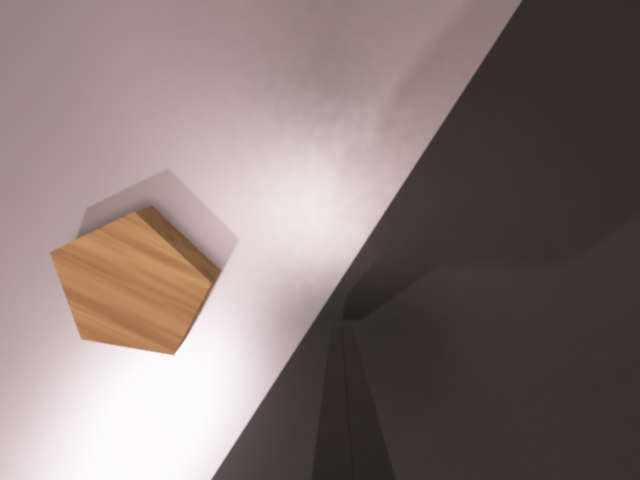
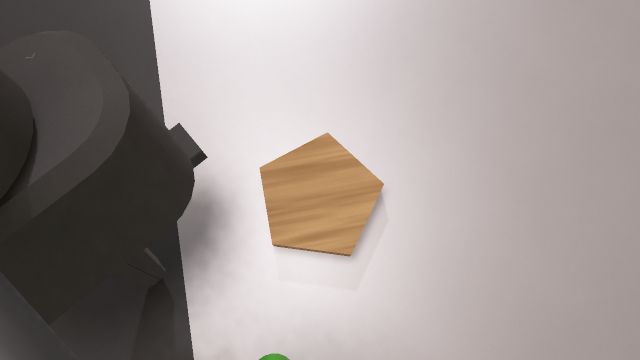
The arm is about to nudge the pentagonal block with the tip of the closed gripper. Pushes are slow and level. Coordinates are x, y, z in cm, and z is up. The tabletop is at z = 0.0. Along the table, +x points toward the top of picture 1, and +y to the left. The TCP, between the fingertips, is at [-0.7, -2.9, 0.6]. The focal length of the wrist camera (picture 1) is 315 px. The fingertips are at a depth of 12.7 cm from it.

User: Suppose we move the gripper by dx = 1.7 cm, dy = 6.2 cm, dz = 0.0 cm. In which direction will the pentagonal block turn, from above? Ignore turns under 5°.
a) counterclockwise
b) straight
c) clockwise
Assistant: b
